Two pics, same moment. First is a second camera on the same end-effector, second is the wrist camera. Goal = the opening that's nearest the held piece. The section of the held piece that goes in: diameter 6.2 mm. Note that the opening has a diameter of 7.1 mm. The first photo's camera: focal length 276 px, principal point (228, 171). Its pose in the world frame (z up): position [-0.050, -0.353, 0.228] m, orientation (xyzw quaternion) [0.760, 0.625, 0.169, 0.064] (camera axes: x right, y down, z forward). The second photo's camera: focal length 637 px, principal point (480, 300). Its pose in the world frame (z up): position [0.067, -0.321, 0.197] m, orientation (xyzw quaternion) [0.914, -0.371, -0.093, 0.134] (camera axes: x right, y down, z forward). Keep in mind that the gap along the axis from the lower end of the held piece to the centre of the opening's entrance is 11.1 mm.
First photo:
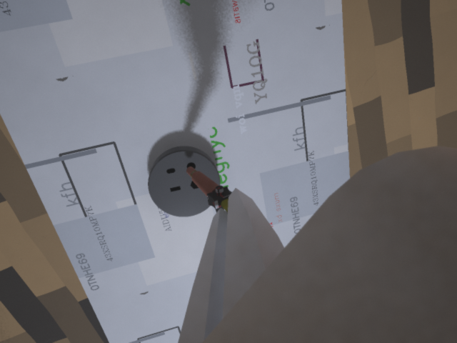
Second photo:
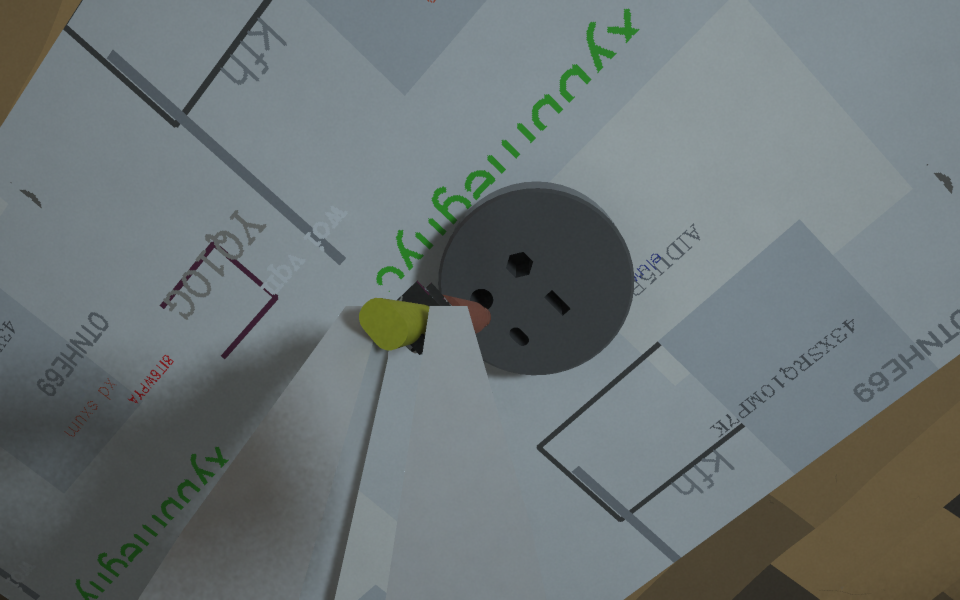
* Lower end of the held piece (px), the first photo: (189, 170)
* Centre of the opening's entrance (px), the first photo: (191, 166)
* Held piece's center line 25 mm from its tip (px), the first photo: (203, 182)
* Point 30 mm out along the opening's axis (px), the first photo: (193, 179)
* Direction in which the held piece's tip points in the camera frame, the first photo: [-0.50, -0.35, 0.80]
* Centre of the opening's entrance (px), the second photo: (481, 299)
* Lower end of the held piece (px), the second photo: (480, 317)
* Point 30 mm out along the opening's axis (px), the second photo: (473, 336)
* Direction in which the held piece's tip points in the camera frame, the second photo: [0.19, 0.01, 0.98]
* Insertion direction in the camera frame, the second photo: [0.07, -0.31, 0.95]
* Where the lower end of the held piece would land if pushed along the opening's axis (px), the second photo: (483, 304)
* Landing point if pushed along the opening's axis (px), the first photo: (189, 166)

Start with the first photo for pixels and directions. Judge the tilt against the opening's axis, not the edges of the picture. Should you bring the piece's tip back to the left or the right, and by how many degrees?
The right, 19°

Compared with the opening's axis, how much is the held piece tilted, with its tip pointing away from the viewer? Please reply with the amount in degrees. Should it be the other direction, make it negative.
-7

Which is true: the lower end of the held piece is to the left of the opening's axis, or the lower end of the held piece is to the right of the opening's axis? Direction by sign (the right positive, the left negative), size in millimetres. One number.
-1.5

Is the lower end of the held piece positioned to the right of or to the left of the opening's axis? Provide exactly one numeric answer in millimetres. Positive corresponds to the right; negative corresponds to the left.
-1.5

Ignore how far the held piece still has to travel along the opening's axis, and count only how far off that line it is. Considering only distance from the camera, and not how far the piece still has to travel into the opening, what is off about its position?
It is too close to the camera
